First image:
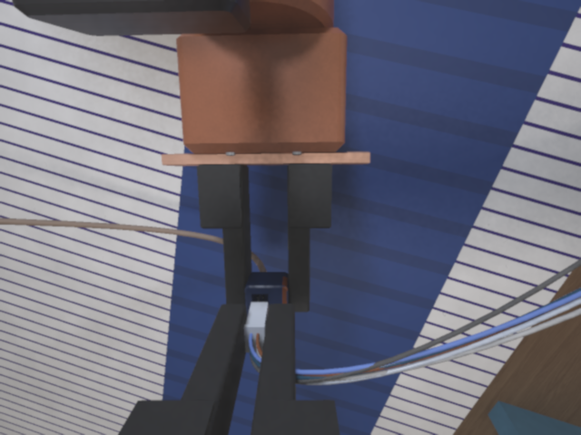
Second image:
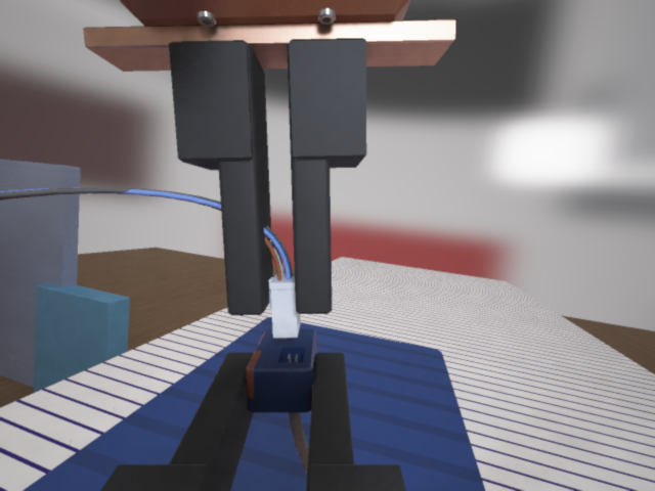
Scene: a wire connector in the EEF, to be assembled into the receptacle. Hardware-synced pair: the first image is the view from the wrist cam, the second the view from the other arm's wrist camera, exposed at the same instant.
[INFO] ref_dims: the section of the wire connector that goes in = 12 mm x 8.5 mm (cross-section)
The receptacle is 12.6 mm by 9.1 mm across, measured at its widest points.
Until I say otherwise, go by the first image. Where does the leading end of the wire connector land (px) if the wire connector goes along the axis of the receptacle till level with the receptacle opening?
(262, 300)
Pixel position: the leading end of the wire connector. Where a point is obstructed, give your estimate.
(260, 312)
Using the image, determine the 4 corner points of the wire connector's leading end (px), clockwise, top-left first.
(251, 302), (268, 302), (268, 322), (252, 322)
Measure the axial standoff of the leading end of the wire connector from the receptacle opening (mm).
10.1 mm
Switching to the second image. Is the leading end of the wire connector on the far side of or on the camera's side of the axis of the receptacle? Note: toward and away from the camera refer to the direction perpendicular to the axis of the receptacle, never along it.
Camera's side
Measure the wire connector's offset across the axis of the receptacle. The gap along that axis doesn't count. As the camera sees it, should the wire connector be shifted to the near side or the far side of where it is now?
the far side
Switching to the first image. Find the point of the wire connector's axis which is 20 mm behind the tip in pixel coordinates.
(254, 340)
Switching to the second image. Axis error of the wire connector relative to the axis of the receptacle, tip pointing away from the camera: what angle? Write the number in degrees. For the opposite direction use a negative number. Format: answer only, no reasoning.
1
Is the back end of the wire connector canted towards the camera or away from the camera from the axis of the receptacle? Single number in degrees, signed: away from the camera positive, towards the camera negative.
-1
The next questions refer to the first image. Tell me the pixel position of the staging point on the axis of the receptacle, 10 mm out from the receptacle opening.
(257, 315)
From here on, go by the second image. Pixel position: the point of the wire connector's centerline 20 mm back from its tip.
(285, 278)
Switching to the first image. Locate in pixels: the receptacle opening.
(260, 303)
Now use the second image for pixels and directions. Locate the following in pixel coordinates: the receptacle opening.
(292, 354)
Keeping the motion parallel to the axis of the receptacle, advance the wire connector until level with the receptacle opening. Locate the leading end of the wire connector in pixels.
(287, 357)
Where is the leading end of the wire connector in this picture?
(287, 331)
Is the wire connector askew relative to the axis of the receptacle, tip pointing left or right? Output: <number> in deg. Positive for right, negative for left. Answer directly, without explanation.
1
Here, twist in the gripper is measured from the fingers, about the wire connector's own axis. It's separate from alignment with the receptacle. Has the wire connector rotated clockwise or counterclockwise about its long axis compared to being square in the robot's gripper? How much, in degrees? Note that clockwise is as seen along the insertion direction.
0 degrees
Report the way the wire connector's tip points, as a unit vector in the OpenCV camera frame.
[0.02, 0.99, 0.13]
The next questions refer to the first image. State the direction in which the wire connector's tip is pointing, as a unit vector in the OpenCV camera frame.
[0.01, -0.28, 0.96]
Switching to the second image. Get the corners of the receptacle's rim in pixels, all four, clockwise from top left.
(282, 347), (305, 347), (302, 362), (277, 362)
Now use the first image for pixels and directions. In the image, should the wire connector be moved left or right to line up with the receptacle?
Left
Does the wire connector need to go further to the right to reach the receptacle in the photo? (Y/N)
N
